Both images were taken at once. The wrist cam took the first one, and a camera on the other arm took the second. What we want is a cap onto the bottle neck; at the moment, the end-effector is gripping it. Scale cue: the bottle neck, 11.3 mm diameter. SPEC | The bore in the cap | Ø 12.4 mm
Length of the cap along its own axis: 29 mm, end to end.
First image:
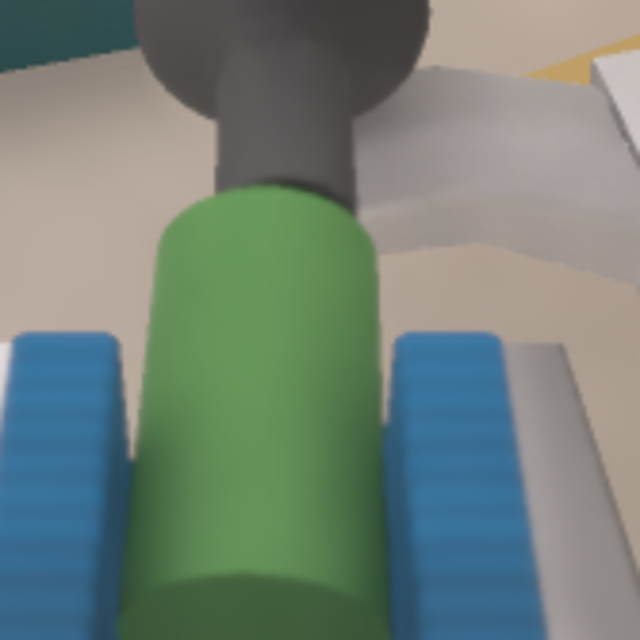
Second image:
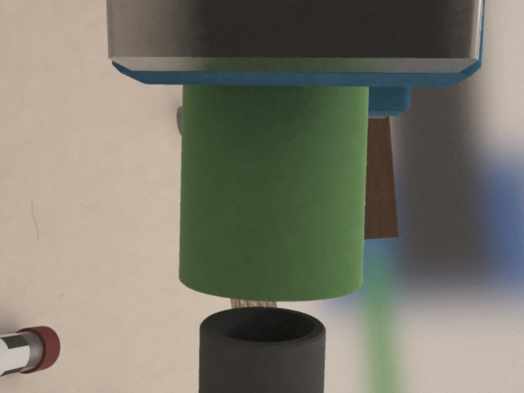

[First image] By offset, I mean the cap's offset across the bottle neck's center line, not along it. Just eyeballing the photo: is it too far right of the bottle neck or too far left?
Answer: It's too far left.
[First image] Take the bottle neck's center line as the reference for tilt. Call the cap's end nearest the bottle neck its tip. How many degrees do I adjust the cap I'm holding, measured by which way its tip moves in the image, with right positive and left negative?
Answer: -2°
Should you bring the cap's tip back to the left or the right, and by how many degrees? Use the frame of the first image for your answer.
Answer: The left, 2°
